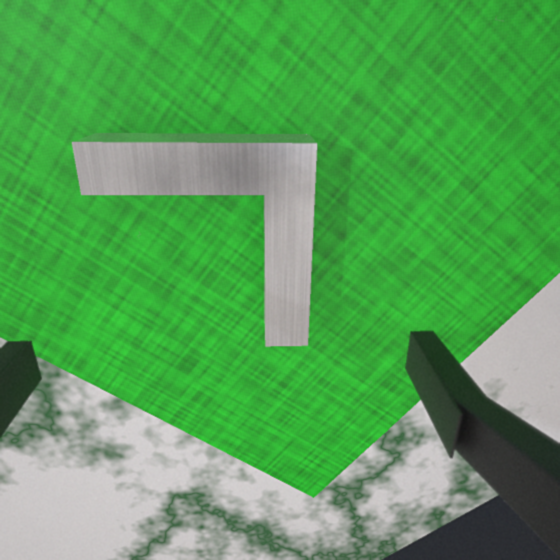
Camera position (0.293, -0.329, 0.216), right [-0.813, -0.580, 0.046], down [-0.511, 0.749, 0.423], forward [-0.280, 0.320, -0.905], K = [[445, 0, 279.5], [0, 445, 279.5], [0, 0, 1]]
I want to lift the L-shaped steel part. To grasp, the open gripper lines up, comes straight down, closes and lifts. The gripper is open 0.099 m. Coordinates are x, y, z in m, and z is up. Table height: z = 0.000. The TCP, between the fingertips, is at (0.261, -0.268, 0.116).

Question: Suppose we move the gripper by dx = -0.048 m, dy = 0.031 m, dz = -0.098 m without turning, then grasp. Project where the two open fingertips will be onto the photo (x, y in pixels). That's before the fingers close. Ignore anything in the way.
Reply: (187, 332) and (376, 328)

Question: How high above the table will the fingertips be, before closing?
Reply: 0.018 m

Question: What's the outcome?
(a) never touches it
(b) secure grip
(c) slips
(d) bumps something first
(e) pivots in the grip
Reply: e

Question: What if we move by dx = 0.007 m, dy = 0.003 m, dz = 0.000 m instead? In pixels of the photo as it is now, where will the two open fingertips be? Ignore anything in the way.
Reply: (5, 355) and (379, 345)

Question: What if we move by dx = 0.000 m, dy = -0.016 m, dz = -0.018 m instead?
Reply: (87, 285) and (425, 278)

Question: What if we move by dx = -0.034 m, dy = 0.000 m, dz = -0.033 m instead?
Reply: (172, 350) and (448, 343)

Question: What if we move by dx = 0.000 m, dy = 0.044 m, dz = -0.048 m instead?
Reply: (46, 365) and (297, 358)

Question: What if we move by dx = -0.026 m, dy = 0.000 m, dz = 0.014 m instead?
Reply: (110, 440) and (496, 427)

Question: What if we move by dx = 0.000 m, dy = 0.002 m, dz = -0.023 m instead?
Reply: (67, 321) and (380, 314)
